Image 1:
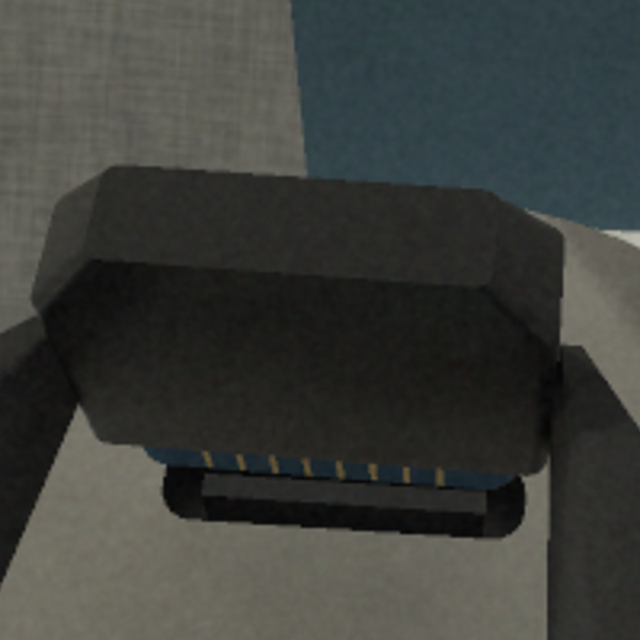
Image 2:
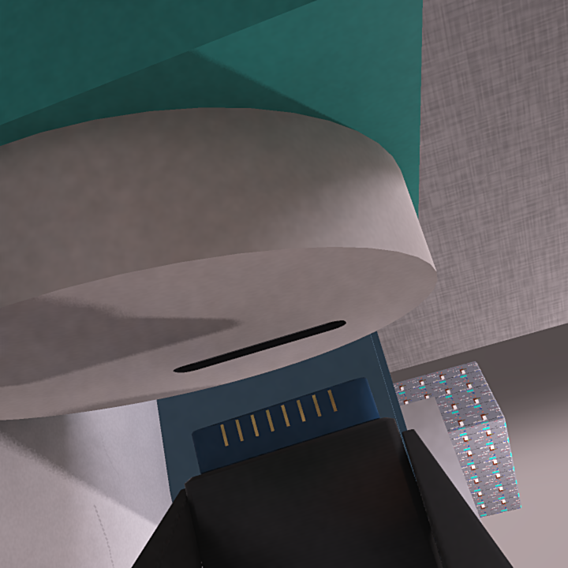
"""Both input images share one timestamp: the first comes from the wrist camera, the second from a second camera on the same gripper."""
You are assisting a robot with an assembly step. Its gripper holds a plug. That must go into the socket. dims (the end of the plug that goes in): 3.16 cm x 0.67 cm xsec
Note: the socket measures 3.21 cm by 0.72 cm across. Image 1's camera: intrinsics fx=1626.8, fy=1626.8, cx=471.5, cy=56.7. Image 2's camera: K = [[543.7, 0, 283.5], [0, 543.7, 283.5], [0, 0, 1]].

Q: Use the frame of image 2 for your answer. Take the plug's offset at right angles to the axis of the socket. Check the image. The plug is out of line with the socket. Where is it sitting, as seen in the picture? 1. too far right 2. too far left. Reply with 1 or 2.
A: 1
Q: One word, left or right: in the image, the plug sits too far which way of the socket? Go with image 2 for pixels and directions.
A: right
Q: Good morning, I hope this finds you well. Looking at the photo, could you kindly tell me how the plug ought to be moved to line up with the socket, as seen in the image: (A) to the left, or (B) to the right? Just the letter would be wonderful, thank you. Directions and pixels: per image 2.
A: A
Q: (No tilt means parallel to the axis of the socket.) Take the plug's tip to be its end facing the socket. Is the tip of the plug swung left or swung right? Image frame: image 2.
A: It's swung left.
